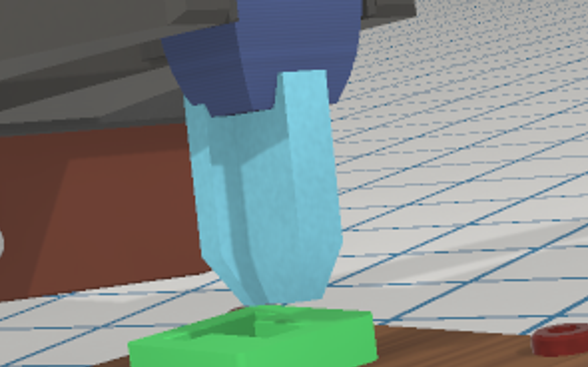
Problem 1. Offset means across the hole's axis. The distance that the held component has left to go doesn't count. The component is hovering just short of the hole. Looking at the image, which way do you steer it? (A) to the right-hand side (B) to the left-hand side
B

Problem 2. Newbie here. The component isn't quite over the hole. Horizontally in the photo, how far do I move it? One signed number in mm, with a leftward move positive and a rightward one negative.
+4.2 mm

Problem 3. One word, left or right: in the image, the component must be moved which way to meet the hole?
left

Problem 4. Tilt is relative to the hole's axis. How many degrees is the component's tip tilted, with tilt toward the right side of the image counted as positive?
-2°

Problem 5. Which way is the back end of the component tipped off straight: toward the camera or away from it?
The back end is tipped away from the camera.
